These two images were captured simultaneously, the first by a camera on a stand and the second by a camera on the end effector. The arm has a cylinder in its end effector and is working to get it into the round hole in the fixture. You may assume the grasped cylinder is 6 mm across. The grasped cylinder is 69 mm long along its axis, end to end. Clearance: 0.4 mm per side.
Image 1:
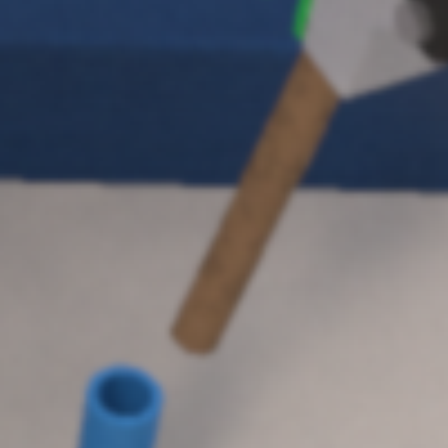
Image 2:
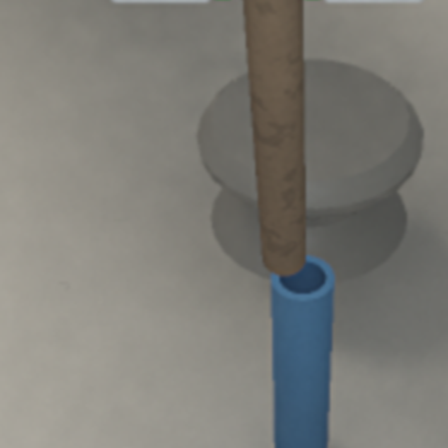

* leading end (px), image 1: [192, 341]
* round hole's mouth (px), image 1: [124, 395]
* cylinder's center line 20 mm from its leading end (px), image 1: [249, 222]
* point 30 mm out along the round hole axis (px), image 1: [152, 228]
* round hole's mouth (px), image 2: [302, 277]
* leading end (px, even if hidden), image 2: [284, 260]
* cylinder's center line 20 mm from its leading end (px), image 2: [280, 171]
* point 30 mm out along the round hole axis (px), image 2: [304, 108]
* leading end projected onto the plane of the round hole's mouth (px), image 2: [284, 310]
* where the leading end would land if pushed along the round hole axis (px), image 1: [182, 393]

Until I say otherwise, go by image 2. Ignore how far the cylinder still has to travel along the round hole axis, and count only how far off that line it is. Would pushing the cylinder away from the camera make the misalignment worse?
No

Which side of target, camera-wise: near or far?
Near.

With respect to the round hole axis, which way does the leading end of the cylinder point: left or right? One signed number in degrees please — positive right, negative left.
+1

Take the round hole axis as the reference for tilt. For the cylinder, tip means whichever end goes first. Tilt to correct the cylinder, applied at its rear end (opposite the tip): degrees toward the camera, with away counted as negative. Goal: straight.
-14°

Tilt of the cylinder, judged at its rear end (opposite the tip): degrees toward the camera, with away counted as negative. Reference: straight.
14°
